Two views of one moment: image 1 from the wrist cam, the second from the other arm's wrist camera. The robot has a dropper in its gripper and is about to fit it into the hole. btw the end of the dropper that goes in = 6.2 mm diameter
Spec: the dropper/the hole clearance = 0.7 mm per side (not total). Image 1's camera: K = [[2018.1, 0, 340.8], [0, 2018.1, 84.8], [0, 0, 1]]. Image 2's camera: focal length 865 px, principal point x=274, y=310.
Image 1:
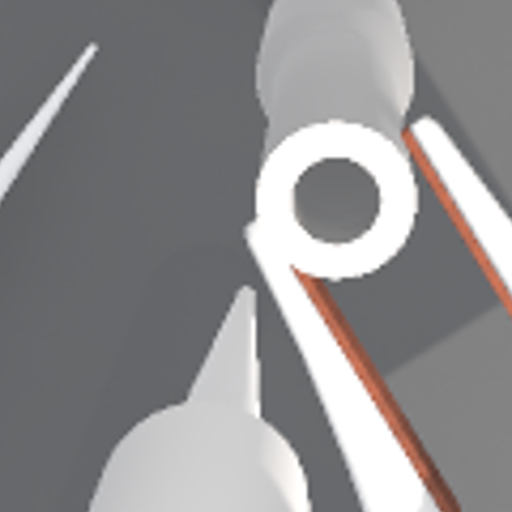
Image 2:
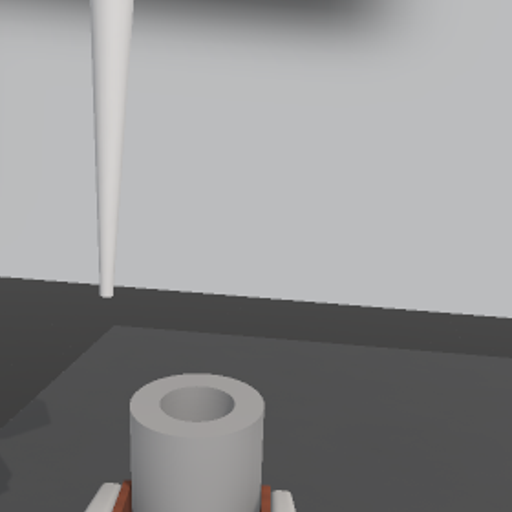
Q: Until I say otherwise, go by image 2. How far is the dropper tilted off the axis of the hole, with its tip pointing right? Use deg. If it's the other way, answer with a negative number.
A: -3

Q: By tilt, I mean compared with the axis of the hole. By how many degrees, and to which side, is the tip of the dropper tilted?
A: 3° to the left

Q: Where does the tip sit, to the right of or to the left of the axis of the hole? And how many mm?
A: Left, 8.7 mm

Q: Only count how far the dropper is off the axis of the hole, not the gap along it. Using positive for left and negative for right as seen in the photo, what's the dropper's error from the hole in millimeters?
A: +8.7 mm
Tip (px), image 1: x=245, y=294
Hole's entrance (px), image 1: x=336, y=200
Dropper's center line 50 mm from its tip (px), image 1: x=209, y=478
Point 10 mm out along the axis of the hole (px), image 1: x=336, y=228
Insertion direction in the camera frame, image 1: [0.00, -0.16, 0.99]
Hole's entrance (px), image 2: x=197, y=403
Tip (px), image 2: x=106, y=295
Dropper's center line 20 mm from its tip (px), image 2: x=110, y=78
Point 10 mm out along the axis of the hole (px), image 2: x=198, y=311
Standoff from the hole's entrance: 11.5 mm
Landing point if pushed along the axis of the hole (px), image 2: x=110, y=402
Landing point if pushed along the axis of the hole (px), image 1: x=251, y=258

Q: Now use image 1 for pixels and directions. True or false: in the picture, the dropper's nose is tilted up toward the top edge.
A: False
